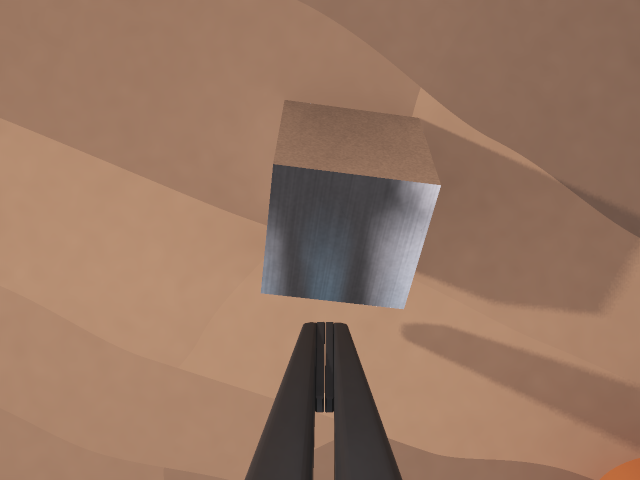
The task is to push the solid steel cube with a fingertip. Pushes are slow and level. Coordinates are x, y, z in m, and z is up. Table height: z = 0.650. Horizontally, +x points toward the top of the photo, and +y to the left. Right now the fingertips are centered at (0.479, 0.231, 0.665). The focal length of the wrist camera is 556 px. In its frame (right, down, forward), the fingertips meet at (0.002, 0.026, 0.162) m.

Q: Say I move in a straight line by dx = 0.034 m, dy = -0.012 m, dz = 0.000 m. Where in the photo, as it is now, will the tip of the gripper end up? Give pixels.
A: (374, 233)

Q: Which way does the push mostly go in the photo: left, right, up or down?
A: up

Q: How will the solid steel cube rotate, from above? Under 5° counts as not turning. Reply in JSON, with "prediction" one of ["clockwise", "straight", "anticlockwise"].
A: {"prediction": "anticlockwise"}

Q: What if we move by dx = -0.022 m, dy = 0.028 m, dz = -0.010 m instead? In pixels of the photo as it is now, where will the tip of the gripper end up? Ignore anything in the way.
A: (241, 356)
